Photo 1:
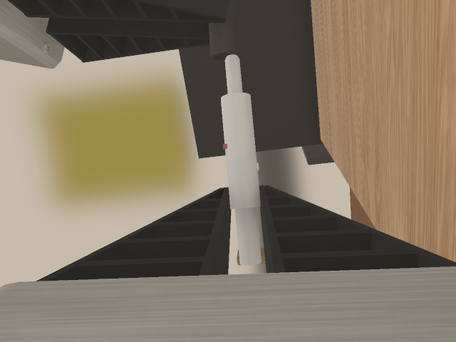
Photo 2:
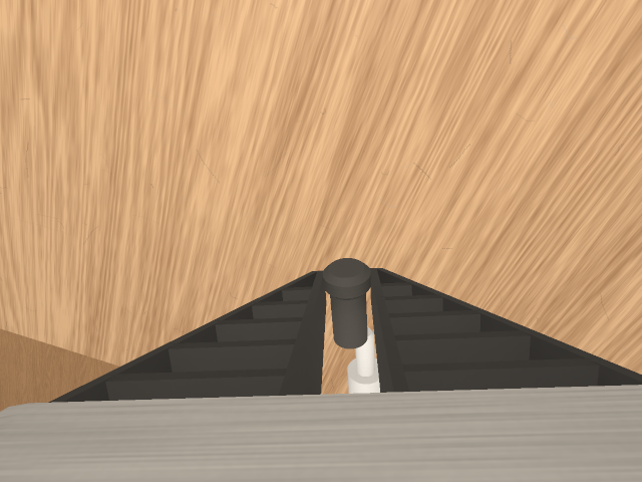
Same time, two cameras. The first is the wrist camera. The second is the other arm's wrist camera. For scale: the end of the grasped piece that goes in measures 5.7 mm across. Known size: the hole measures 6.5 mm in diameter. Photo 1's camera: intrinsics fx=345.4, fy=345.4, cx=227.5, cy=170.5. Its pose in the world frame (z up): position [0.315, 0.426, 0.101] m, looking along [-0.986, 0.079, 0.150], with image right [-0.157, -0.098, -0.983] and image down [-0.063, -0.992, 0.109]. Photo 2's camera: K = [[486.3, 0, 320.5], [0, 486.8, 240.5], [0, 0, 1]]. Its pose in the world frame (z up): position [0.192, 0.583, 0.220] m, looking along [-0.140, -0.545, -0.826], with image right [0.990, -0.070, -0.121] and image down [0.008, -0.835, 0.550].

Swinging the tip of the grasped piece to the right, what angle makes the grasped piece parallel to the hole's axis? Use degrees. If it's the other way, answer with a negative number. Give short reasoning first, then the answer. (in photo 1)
Tip at (231, 57)
50 mm back along its center line: (243, 185)
If it were straight, that would be at (238, 185)
The difference has a component of 5.1 px to the right
At about 2.66 px/mm, that's 5.1 / 2.66 = 1.9 mm
Its tail end leans asin(1.9 / 50) = 2° that way, so its tip points to the left
So: 2
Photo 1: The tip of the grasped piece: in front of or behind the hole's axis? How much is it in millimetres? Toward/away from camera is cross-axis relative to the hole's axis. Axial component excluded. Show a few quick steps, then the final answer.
Photo 1: tip at (231, 57), hole at (222, 58)
Photo 2: tip at (364, 331), hole at (350, 337)
Let g be the gap along the axis, d the offset away from photo 1's camera, and s the offset to the right in photo 1
s ≈ 3.7 mm
In photo 1 it looks -0.2 mm out along the axis: 0.92 g + 0.39 d - 0.01 s = -0.2
In photo 2 it looks 4.1 mm across the axis (right is positive): -1.0 d - 0.03 s = 4.1
Solving: g = 1.6 mm, d = -4.2 mm
So: 4.2 mm in front
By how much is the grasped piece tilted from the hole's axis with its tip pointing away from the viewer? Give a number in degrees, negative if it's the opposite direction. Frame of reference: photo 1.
0
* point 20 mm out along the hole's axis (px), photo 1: (224, 106)
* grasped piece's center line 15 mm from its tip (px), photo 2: (365, 367)
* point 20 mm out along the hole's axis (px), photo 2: (353, 386)
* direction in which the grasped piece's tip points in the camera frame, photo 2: [-0.07, -0.84, -0.54]
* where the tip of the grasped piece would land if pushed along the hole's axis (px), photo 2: (364, 327)
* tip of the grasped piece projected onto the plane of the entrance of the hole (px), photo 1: (231, 53)
